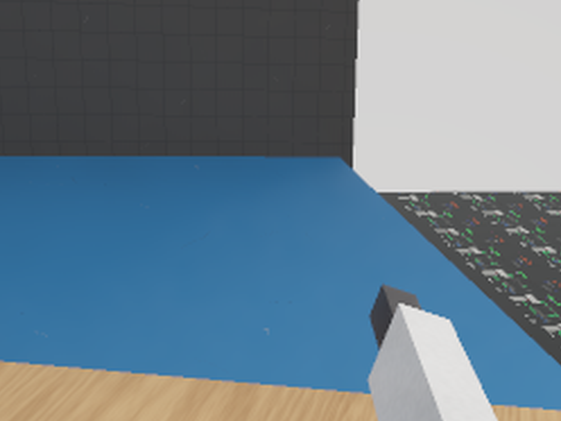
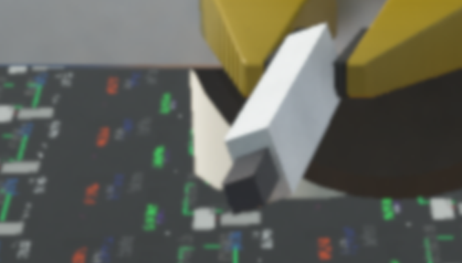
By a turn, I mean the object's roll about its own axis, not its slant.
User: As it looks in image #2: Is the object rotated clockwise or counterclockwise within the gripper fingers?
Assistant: counterclockwise

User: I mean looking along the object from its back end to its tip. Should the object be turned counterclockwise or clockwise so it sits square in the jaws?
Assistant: counterclockwise

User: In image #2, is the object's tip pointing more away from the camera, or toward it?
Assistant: toward
